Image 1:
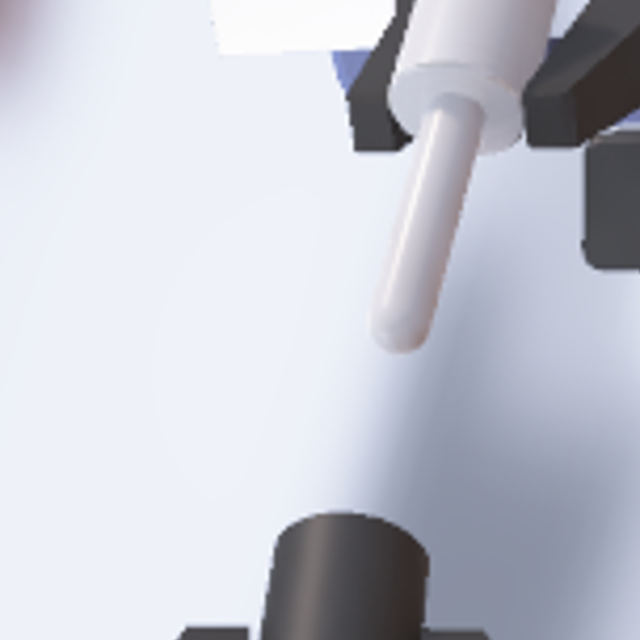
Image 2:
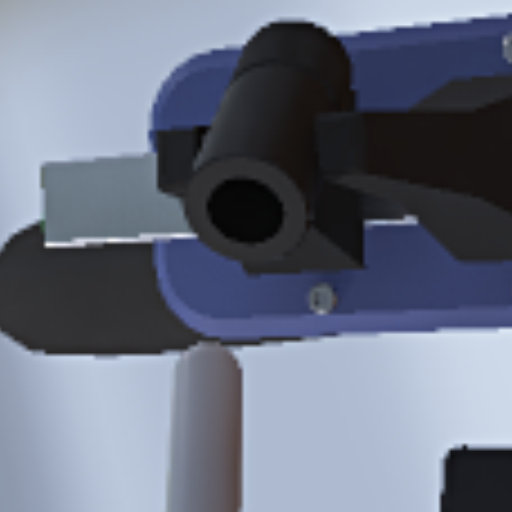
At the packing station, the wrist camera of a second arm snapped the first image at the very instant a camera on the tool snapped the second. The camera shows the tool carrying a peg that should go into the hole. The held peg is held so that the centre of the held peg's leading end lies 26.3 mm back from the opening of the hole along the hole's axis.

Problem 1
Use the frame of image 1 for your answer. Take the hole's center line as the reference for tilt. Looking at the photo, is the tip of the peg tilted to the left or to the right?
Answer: To the left.
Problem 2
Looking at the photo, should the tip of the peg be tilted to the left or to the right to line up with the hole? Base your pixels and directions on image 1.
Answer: To the right.
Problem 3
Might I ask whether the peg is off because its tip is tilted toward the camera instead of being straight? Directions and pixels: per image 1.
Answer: No
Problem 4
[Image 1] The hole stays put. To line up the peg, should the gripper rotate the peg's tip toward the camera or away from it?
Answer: Rotate the tip 12° toward the camera.
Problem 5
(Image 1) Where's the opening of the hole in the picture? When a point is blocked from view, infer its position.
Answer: (351, 554)
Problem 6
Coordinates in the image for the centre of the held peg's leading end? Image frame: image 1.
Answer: (391, 349)
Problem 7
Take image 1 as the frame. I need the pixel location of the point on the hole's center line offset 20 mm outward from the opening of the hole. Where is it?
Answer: (372, 395)
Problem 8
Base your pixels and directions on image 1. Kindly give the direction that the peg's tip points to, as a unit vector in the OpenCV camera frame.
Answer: [-0.25, 0.85, -0.46]
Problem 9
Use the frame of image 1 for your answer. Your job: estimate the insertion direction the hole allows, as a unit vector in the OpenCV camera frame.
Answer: [-0.11, 0.76, -0.64]
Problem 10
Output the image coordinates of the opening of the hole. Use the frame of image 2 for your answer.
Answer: (245, 211)
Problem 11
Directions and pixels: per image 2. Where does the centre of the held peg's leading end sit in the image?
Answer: (208, 352)
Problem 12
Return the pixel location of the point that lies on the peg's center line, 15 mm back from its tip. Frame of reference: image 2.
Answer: (204, 468)
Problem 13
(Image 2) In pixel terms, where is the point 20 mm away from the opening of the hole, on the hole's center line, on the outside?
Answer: (208, 314)
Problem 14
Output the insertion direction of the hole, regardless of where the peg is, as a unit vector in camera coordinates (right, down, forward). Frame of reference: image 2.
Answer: [0.21, -0.59, 0.78]
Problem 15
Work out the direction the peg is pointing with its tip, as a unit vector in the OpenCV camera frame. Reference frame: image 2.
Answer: [0.02, -0.72, 0.70]
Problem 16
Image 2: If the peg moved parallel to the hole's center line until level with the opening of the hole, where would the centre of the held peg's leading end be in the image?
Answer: (257, 213)
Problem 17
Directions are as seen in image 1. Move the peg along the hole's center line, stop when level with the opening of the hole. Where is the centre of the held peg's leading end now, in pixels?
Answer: (366, 553)
